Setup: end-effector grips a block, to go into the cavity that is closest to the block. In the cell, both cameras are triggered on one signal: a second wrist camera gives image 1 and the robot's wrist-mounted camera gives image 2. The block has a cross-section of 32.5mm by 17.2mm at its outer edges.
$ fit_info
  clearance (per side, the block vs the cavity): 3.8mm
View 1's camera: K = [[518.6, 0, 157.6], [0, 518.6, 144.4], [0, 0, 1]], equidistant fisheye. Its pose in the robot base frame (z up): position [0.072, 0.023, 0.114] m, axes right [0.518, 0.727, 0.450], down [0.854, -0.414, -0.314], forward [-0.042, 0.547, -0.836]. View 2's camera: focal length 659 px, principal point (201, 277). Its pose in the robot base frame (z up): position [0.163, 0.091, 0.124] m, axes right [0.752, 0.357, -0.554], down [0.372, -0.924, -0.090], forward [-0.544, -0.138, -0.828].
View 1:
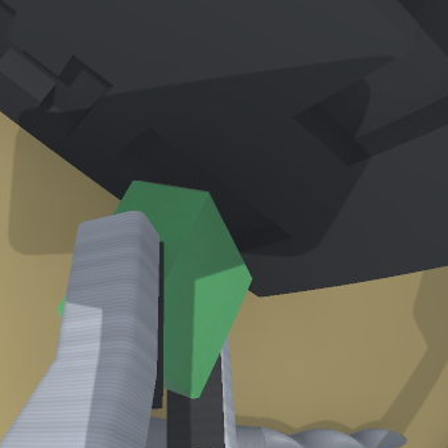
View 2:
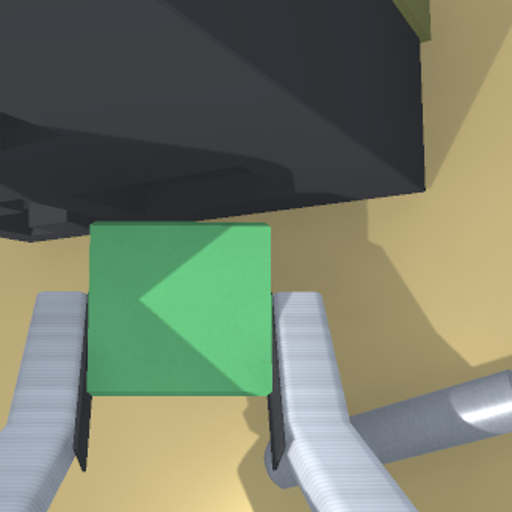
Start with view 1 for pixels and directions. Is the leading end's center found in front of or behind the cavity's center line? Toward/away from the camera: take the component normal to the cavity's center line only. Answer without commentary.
In front
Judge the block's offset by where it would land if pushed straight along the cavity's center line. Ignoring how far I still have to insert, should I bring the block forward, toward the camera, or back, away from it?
I should bring it back.
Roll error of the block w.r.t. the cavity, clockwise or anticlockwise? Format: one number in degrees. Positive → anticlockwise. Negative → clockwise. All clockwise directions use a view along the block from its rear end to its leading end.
-35.5
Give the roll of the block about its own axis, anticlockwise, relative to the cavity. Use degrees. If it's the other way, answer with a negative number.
-35.5
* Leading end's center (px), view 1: (198, 230)
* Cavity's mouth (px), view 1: (195, 199)
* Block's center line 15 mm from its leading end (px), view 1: (168, 291)
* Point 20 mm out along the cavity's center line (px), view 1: (156, 275)
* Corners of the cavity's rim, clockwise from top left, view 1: (103, 163), (149, 127), (293, 238), (230, 254)
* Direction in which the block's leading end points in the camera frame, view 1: [0.43, -0.74, 0.51]
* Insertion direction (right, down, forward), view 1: [0.43, -0.74, 0.51]
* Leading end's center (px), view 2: (180, 229)
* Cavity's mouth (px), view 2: (185, 194)
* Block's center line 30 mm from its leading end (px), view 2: (180, 386)
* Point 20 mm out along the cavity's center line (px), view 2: (185, 293)
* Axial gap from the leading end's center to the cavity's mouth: 8.0 mm
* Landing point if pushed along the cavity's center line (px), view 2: (180, 189)
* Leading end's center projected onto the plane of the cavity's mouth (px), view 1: (213, 200)
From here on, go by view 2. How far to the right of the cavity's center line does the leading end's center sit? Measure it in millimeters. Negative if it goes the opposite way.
-0.9
